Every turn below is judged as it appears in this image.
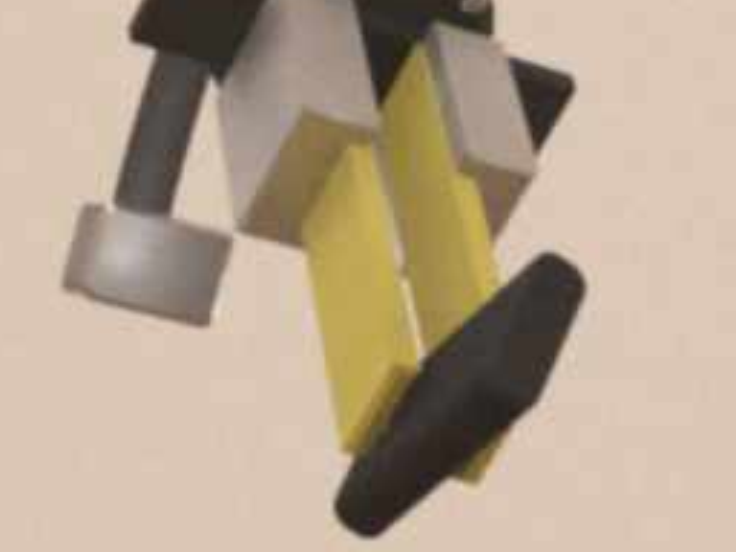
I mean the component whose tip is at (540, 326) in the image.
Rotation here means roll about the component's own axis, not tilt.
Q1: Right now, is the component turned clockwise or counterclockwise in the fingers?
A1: Clockwise
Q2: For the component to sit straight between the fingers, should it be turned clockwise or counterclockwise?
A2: Counterclockwise
